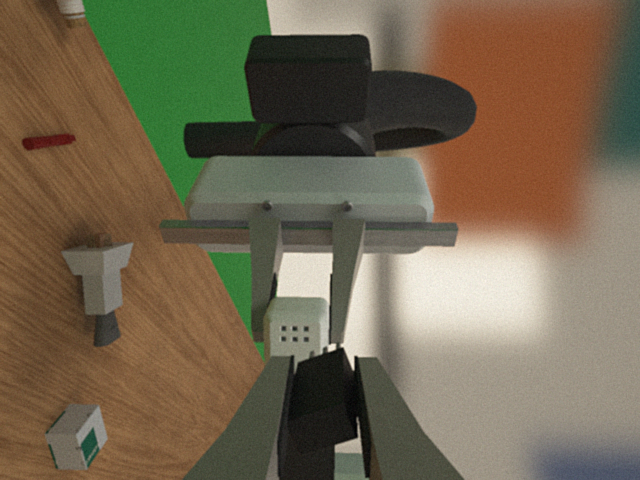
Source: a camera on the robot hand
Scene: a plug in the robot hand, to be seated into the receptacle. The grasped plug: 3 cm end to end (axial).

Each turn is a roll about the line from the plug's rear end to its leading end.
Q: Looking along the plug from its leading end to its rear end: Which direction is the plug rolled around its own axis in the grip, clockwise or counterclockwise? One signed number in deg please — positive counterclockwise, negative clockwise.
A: -22
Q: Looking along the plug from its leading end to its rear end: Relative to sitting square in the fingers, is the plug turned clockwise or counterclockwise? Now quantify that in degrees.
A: 22 degrees clockwise
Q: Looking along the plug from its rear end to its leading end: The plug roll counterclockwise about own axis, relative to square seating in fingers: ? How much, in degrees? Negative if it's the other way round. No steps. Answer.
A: +22
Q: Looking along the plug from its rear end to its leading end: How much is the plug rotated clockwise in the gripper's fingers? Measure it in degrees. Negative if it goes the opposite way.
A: -22
